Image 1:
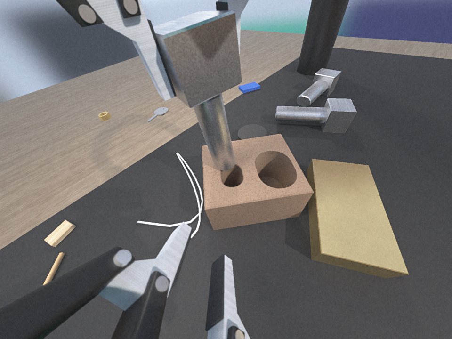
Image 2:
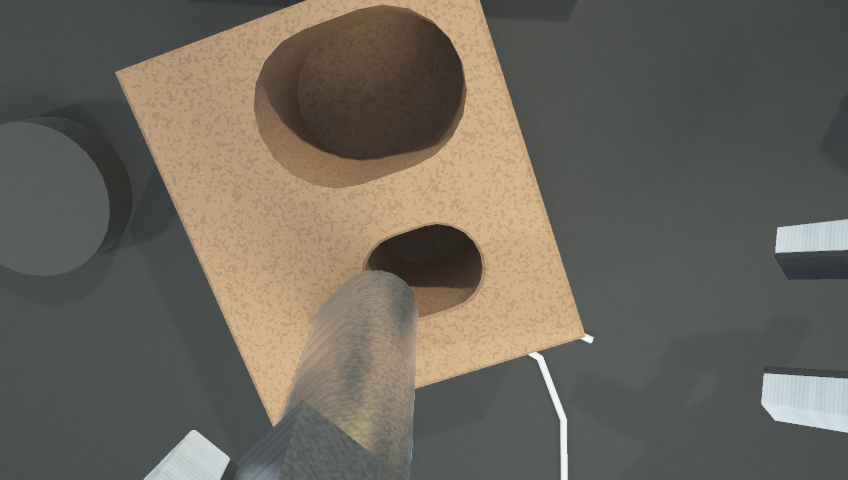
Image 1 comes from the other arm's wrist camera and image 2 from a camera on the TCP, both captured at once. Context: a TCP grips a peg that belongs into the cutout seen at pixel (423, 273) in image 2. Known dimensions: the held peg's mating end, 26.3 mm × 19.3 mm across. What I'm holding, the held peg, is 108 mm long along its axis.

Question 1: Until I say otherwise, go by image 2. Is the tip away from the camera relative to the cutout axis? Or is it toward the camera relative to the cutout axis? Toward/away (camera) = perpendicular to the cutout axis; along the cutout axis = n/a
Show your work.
Image 2: tip at [366, 316], cutout at [423, 273]
Image 1: tip at [224, 161], cutout at [231, 174]
Let g be the gap along the axis, d the offset away from image 2's camera, and s the offset to the right in image 2
s ≈ -10.7 mm
In image 2 it looks 11.6 mm out along the axis: 0.31 g + 0.95 d + 0.1 s = 11.6
In image 1 it looks 13.6 mm out along the axis: 0.61 g + 0.38 d - 0.69 s = 13.6
Solving: g = 2.4 mm, d = 12.6 mm
So: away
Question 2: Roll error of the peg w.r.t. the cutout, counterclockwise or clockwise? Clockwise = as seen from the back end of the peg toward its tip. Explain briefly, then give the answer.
Across its tip, its midline runs from [339, 293] to [392, 338]
Matched to the cutout, that would run from [353, 285] to [379, 346]
So it's rolled about 27° counterclockwise
So: counterclockwise
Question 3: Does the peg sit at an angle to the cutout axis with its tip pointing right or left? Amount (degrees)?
left, 3°
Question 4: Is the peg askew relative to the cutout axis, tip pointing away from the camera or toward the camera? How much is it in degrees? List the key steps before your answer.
Tip at [366, 316]
50 mm back along its center line: [340, 448]
If it were straight, that would be at [331, 426]
The difference has a component of 20.0 px away from the camera
At about 5.3 px/mm, that's 20.0 / 5.3 = 3.8 mm
Its back end leans asin(3.8 / 50) = 4° that way, so its tip points toward the camera
So: toward, 4°
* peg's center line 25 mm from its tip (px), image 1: [219, 143]
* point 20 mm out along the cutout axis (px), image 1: [230, 160]
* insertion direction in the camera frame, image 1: [0.09, 0.64, 0.77]
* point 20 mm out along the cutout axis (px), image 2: [419, 303]
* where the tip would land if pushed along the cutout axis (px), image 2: [367, 312]
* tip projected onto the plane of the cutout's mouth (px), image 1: [224, 163]
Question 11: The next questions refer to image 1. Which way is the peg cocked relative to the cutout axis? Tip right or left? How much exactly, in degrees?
right, 5°
